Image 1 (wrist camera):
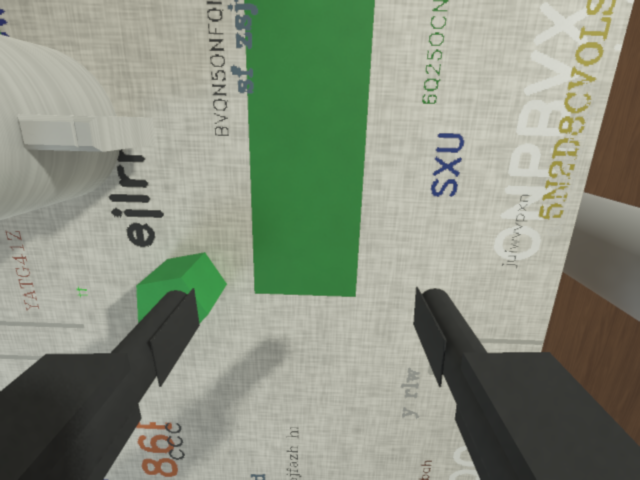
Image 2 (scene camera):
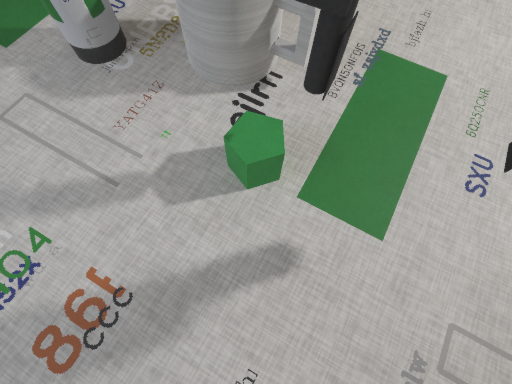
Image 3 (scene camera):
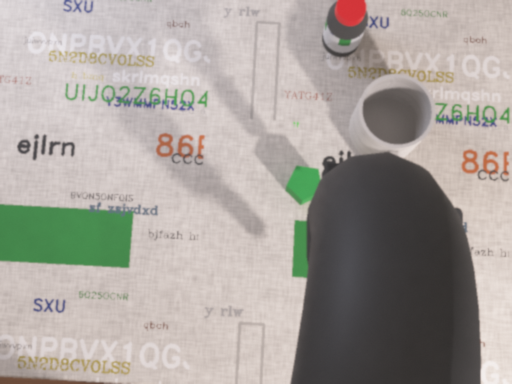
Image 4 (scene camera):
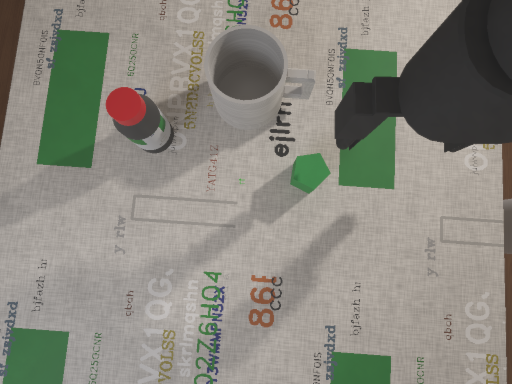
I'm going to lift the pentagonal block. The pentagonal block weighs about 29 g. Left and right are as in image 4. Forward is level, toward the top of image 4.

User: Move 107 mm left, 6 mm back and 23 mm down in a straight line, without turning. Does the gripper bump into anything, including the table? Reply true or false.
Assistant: false
